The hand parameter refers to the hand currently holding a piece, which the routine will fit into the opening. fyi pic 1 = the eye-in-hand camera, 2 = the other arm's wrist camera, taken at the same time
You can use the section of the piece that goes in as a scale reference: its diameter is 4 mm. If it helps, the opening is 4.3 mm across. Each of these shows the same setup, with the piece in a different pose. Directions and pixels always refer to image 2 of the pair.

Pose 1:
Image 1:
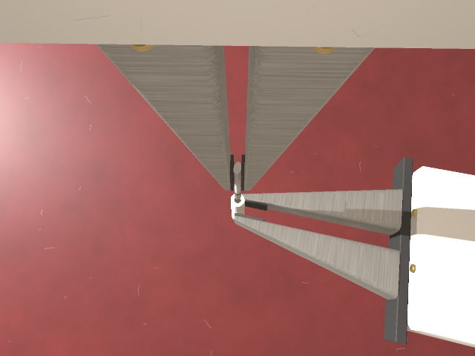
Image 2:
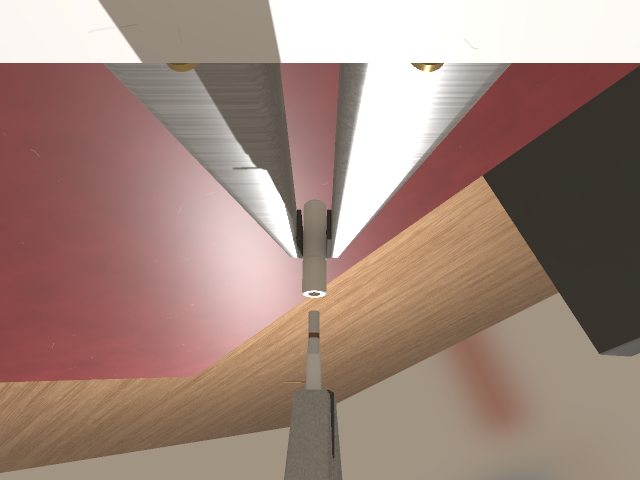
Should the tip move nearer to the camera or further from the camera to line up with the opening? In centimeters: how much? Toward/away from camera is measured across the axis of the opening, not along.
0.00 cm

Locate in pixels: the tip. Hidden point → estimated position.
[314, 311]

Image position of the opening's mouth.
[314, 294]

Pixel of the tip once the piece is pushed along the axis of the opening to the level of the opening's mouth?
[314, 294]

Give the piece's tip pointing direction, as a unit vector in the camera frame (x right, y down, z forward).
[0.00, -0.91, 0.42]

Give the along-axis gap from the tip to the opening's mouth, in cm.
0.67 cm

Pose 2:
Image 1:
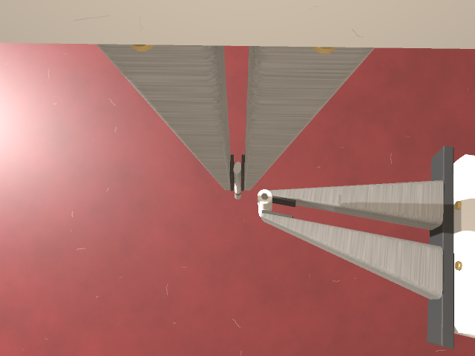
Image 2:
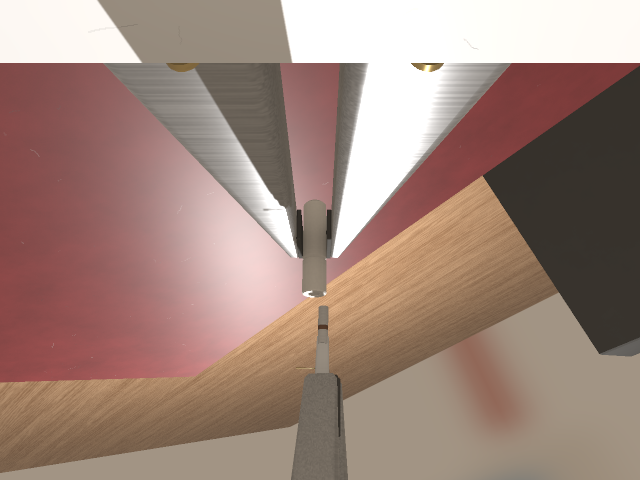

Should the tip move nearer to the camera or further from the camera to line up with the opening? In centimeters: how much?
nearer, 1.60 cm

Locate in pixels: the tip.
[323, 307]

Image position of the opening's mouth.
[314, 294]

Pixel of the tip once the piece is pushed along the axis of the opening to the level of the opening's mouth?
[323, 306]

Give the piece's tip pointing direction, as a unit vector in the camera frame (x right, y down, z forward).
[0.03, -0.87, 0.49]

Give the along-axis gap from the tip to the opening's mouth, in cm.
0.03 cm

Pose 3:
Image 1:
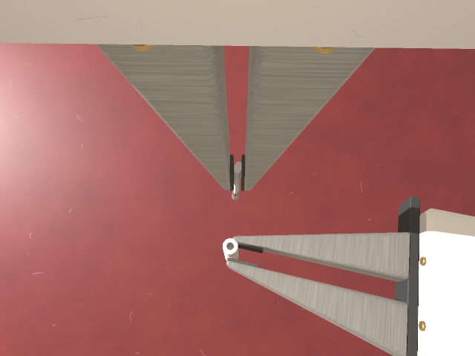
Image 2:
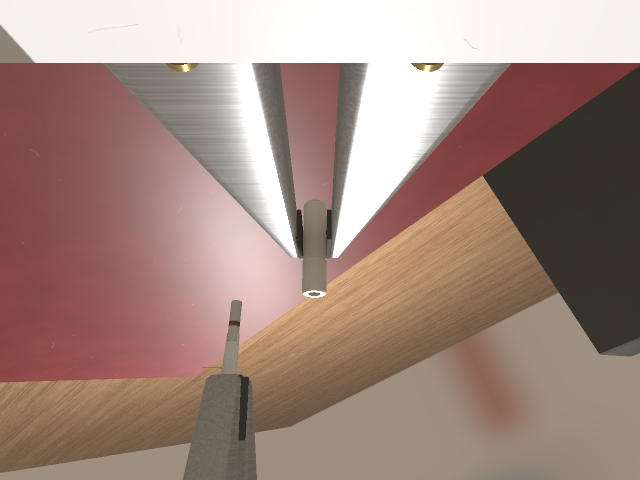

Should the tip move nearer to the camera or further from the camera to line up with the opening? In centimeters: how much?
nearer, 0.74 cm

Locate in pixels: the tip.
[236, 301]

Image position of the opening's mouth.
[314, 294]

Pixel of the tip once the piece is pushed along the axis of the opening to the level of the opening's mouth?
[237, 297]

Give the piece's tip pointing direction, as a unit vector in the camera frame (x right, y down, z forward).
[0.01, -0.89, 0.46]

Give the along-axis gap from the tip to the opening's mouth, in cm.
0.17 cm

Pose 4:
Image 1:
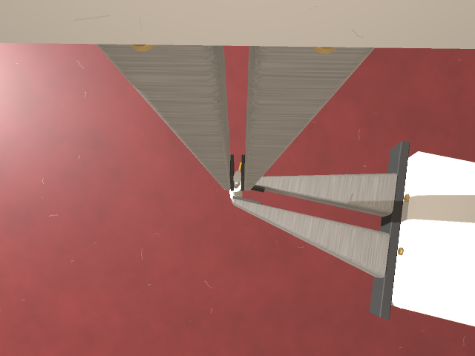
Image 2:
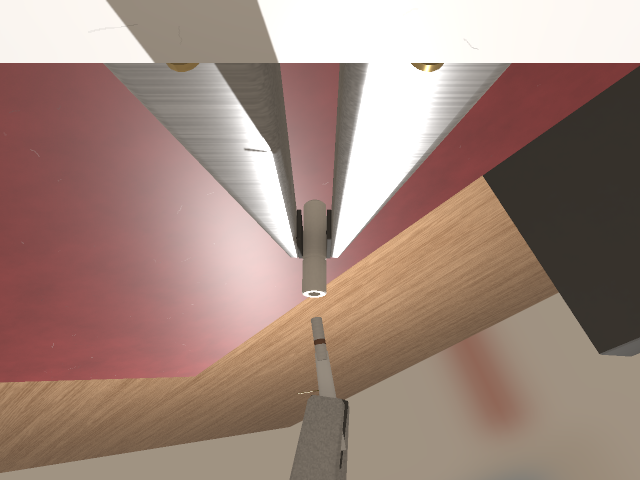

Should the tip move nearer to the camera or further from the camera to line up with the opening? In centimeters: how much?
further, 0.12 cm

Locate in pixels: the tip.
[316, 318]

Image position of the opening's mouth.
[314, 294]

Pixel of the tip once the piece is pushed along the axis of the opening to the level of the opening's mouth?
[316, 293]

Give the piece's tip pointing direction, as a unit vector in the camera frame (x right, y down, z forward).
[-0.15, -0.88, 0.45]

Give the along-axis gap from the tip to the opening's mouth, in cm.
0.94 cm
